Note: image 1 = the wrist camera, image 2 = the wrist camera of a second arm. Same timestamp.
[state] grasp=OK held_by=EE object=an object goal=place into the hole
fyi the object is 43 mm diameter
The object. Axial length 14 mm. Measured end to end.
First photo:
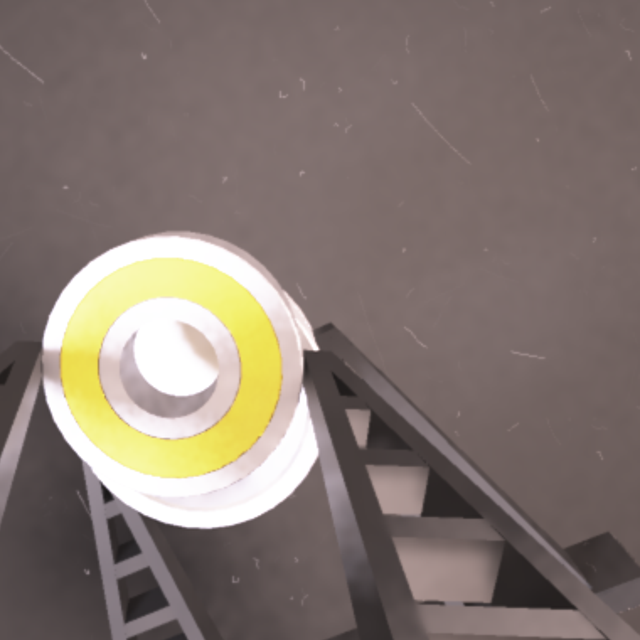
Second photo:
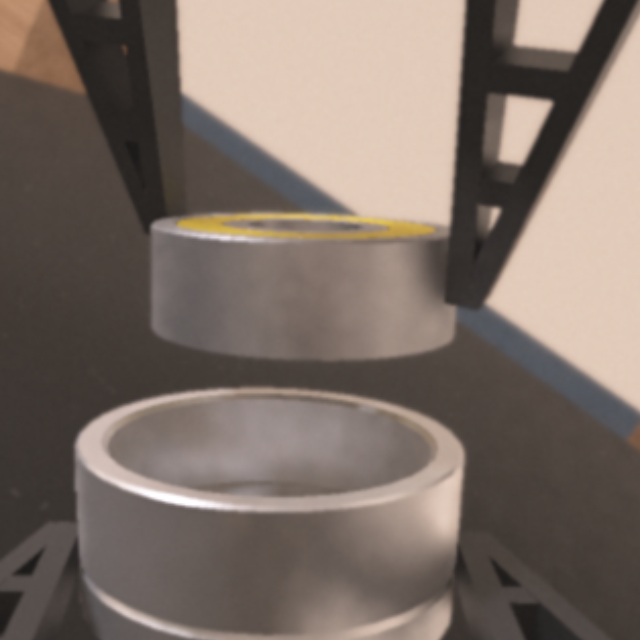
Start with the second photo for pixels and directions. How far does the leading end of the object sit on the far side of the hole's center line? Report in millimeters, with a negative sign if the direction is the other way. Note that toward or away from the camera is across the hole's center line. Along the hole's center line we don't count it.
12

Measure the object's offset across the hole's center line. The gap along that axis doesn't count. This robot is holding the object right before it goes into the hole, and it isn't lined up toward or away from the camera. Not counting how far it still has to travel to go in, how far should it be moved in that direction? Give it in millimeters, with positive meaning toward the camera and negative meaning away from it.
+12 mm

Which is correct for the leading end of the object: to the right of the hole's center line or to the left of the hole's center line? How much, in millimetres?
4 mm right

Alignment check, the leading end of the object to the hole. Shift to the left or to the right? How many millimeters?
4 mm left

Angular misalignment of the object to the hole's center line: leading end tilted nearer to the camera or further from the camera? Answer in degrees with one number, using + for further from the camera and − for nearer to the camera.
0
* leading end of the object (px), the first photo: (179, 350)
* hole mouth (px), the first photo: (195, 401)
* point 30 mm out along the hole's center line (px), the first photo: (176, 452)
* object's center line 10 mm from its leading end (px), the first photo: (172, 362)
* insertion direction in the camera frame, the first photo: [0.15, -0.08, 0.99]
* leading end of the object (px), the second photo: (302, 326)
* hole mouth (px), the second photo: (269, 436)
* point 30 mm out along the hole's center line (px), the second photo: (274, 211)
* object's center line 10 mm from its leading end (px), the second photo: (304, 257)
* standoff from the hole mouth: 13 mm
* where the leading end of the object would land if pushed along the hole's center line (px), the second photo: (299, 412)
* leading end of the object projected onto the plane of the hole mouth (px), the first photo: (187, 336)
